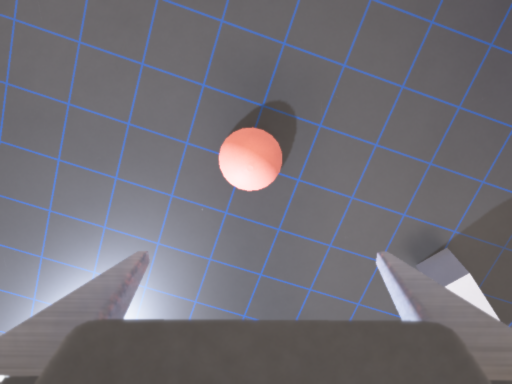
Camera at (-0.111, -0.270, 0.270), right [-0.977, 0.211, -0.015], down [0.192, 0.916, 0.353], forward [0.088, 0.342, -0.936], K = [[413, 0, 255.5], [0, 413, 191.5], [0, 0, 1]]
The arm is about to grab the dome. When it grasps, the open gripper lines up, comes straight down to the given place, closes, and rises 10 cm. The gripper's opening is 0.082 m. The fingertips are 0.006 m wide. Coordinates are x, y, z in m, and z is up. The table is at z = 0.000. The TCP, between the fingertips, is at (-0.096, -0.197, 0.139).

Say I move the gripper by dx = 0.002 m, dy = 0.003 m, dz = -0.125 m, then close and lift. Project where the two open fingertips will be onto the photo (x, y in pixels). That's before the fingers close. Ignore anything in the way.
(196, 164) and (323, 164)

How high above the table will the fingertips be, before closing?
0.014 m

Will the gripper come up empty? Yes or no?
Yes

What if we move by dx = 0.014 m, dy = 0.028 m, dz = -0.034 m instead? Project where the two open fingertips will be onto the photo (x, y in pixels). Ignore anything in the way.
(156, 277) and (333, 278)

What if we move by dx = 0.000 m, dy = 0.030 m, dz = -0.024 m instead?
(183, 287) and (369, 288)

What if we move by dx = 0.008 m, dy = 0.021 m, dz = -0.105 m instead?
(190, 204) and (323, 204)

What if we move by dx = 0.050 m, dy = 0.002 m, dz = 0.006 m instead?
(14, 294) and (241, 295)
